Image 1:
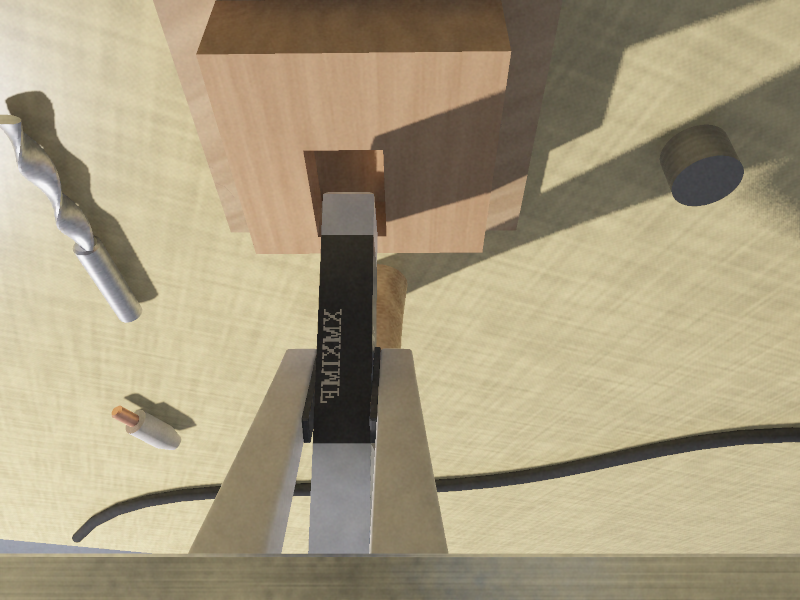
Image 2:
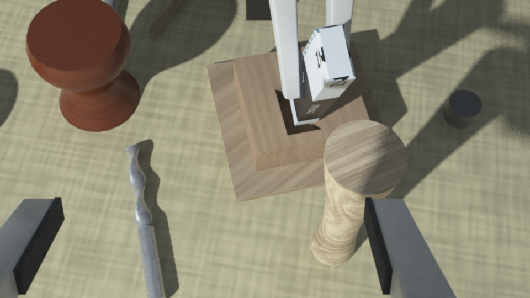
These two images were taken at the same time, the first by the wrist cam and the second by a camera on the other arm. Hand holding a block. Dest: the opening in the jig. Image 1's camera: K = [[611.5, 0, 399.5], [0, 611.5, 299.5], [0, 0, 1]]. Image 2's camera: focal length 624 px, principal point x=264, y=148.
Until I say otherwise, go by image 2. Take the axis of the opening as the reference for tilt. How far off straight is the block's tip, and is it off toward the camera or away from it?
18°, away from the camera

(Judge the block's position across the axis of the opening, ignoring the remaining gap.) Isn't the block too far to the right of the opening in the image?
Yes

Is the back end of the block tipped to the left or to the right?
right
